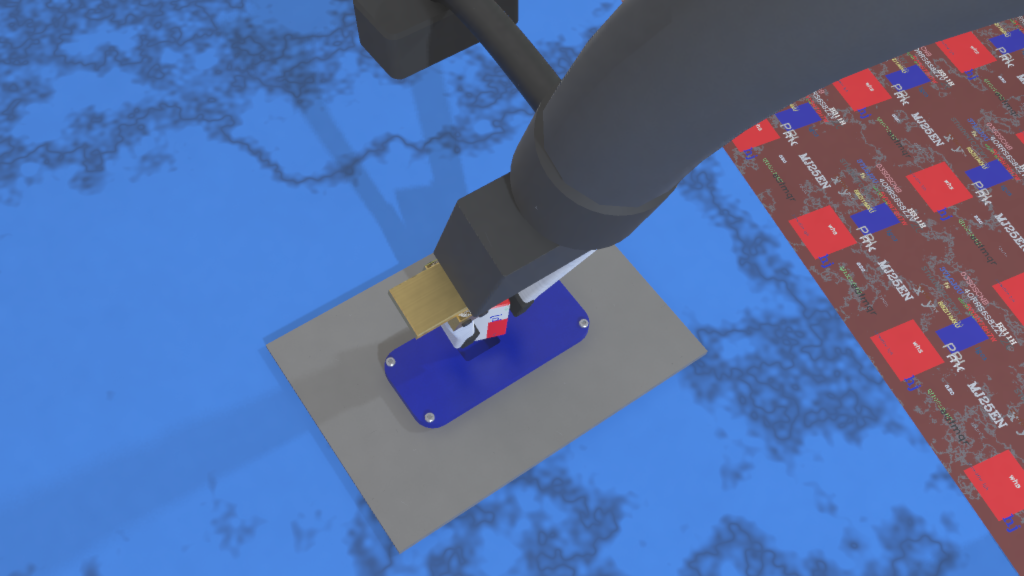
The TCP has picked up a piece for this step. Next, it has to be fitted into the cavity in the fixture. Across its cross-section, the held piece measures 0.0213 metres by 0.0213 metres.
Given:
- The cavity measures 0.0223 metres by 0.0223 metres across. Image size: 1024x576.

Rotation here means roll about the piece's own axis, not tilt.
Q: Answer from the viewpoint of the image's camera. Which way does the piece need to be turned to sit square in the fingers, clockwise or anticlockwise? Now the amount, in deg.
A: 18° anticlockwise
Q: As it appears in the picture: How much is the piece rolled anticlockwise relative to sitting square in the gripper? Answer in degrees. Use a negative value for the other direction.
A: -18
